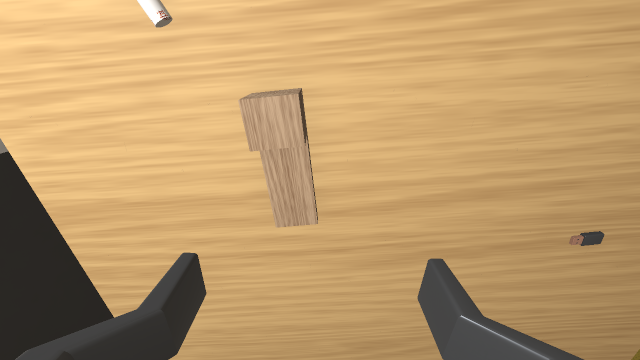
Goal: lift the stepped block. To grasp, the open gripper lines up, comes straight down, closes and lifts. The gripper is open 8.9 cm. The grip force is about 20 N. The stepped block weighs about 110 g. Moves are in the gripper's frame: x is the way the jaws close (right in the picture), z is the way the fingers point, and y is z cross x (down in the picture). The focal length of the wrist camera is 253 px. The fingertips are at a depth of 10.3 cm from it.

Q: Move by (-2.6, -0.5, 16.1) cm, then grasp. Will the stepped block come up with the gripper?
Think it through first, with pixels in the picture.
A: Open fingertips: (244, 142) and (336, 145)
Their height above the table: 2.9 cm
Way in: clear.
The fingers overlap it by 1.7 cm from their tips.
Width at the pads: 5.1 cm
Once gripped, the pads press on it head-on.
Weight: about 110 g
Center of mass: (283, 149), 1.4 cm horizontally from the middle of where it's gripped
The pads can hold that.
Answer: Yes

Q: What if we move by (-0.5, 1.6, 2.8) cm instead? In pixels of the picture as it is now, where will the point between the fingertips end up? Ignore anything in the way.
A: (303, 257)

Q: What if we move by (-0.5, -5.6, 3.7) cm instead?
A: (306, 118)

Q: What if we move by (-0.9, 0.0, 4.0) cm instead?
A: (299, 220)

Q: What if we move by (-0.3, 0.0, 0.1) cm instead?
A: (305, 274)
